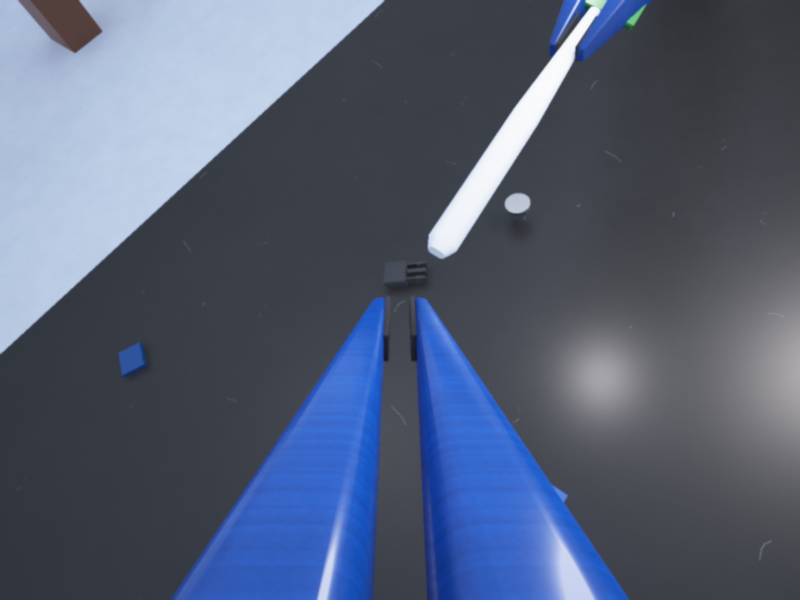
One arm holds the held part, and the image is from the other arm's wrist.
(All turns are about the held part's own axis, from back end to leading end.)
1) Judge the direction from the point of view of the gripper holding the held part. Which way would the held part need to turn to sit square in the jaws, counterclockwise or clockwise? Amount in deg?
21 degrees clockwise
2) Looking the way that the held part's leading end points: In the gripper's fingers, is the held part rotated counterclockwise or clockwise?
counterclockwise
